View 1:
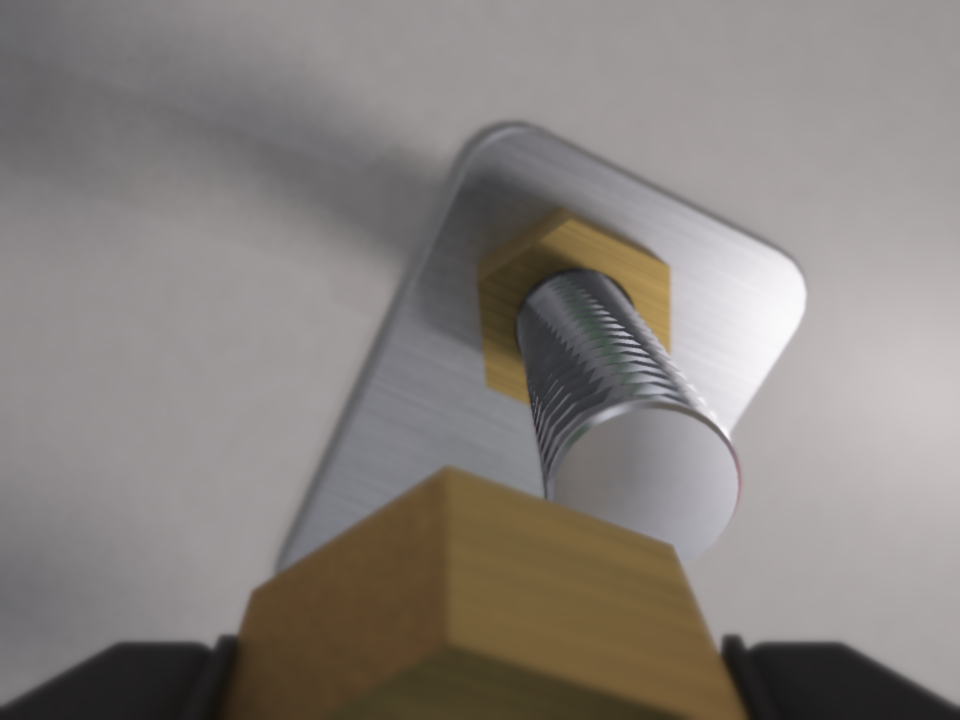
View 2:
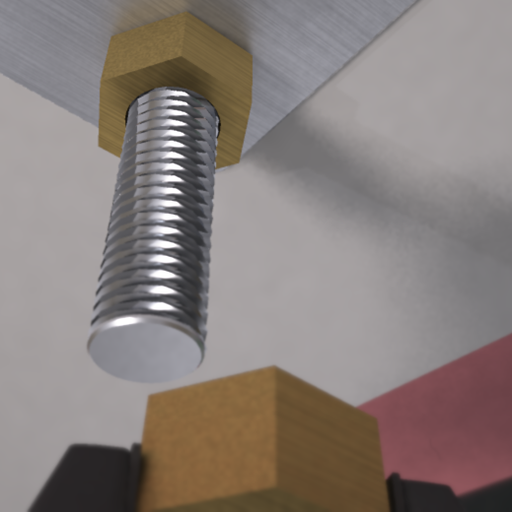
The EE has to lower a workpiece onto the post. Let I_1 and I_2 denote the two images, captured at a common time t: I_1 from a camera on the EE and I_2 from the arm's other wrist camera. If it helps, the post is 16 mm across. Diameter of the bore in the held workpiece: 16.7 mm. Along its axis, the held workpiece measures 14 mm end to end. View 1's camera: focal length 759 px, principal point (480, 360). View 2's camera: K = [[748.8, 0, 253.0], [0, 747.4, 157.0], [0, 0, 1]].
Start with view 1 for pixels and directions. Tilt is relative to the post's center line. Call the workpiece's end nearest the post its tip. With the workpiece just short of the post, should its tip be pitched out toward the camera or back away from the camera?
Back away from the camera
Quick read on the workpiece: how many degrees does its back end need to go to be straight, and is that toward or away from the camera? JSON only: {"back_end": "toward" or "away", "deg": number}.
{"back_end": "toward", "deg": 6}
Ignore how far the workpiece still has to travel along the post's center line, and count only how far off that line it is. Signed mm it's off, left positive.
14.0 mm
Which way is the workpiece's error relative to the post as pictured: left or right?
Left
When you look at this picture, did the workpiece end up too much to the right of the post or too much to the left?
left
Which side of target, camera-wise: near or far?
Far.
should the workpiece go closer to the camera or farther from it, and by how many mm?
closer to the camera, 2.1 mm
